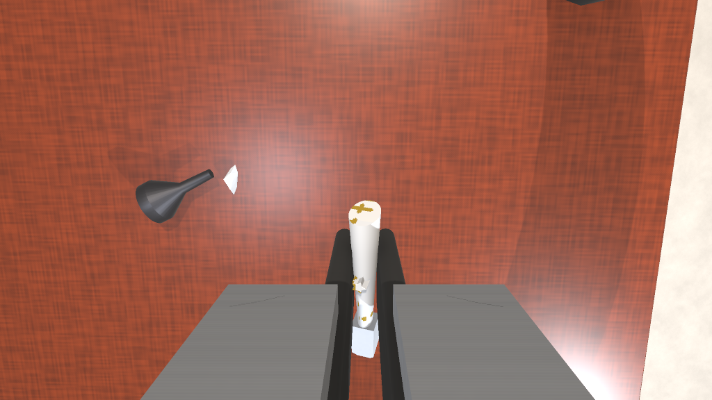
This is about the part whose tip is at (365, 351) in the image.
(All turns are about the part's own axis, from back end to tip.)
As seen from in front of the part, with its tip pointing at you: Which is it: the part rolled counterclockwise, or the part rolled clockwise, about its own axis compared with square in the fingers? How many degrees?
16° counterclockwise
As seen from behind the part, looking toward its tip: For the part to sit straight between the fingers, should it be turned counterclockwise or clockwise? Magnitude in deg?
16° counterclockwise
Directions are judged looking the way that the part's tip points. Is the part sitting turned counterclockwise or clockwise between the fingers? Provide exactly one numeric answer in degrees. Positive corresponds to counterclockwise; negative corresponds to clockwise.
-16
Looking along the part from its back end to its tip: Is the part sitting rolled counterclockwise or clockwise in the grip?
clockwise
